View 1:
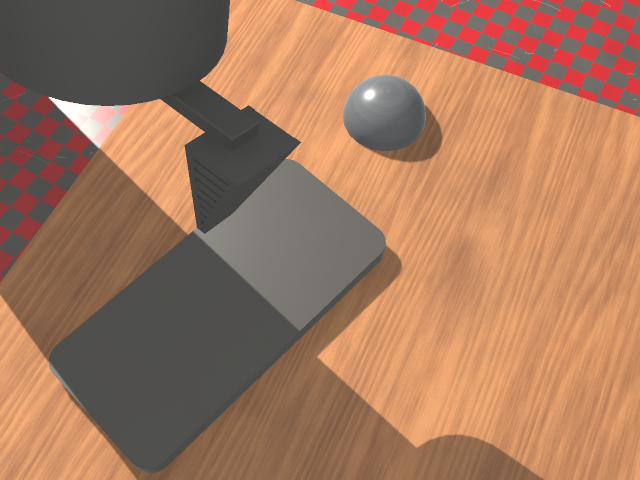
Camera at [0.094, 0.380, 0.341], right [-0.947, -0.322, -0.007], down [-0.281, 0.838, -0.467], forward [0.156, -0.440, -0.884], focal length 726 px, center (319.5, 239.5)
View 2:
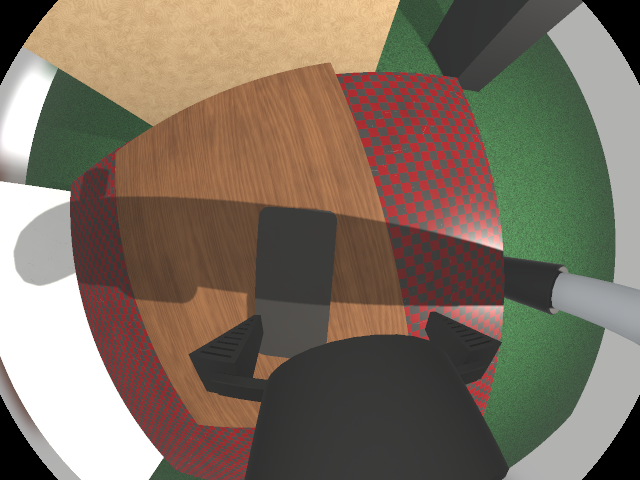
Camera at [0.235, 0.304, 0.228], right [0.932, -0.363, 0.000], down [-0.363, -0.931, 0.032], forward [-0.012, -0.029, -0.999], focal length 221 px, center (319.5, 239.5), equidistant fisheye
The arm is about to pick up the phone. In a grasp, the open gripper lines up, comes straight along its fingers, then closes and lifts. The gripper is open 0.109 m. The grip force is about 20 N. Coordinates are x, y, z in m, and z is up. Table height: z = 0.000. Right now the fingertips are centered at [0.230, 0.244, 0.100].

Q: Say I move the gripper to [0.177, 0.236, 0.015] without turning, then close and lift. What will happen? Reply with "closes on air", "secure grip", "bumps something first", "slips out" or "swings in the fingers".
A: closes on air

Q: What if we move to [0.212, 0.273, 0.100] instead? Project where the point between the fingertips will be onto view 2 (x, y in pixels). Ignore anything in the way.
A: [302, 296]

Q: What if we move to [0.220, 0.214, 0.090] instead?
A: [346, 360]
